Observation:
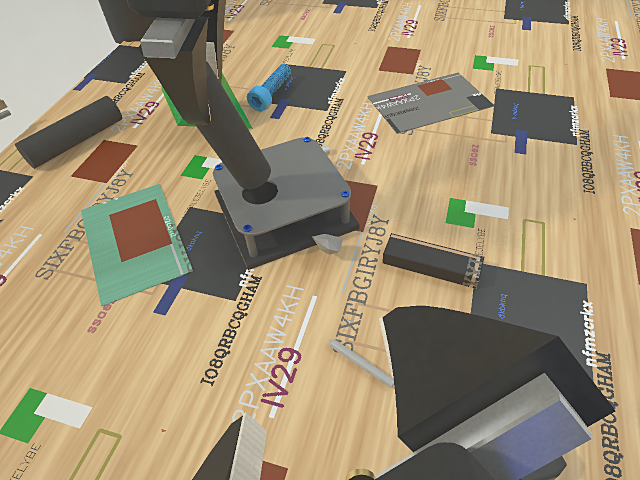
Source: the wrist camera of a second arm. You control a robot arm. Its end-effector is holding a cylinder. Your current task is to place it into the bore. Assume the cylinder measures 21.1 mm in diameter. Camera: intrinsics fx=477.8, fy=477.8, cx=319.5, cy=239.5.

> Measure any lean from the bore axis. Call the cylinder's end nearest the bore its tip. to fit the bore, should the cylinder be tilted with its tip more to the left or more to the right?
left

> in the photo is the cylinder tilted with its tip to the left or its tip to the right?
right

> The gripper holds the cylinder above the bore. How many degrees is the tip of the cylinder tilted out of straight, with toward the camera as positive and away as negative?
-9°

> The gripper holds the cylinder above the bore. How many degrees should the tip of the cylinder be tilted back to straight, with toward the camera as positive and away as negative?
+9°

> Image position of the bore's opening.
[259, 191]

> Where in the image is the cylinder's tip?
[253, 174]

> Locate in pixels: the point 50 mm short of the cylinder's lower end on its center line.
[214, 115]

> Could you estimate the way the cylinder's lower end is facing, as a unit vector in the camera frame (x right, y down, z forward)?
[0.27, 0.46, 0.85]

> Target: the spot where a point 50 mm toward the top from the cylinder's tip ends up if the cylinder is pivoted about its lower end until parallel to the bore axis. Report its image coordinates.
[238, 98]
